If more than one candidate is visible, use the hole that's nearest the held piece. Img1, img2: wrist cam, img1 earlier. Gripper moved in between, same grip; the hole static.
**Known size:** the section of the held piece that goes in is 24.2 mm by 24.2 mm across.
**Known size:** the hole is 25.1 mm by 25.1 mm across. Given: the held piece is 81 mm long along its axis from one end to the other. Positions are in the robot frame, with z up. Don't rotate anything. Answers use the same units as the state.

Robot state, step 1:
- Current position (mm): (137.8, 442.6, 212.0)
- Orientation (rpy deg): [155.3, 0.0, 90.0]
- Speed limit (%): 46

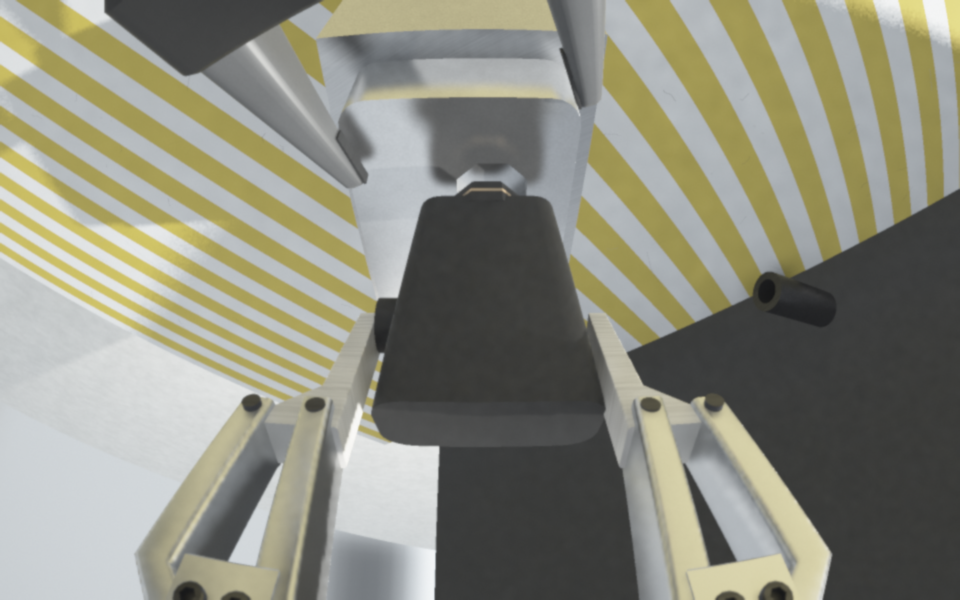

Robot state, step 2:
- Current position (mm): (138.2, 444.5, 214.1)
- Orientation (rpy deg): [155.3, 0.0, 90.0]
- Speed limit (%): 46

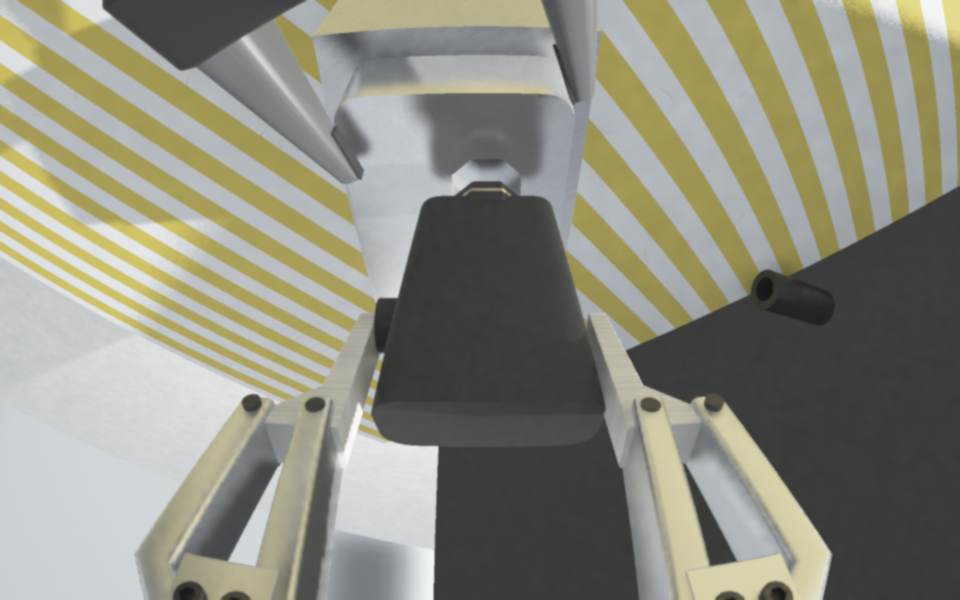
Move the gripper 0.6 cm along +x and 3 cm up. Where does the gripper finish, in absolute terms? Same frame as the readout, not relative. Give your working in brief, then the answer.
Now at (138.2, 444.5, 214.1)
Move by (6.0, 0.0, 30.0)
x: 138.2 + 6.0 = 144.2
y: 444.5 + 0.0 = 444.5
z: 214.1 + 30.0 = 244.1
Answer: (144.2, 444.5, 244.1)

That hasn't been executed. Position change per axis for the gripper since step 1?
(0.4, 1.9, 2.1)

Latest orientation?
[155.3, 0.0, 90.0]

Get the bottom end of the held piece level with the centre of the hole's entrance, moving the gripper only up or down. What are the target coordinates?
(138.2, 444.5, 203.1)
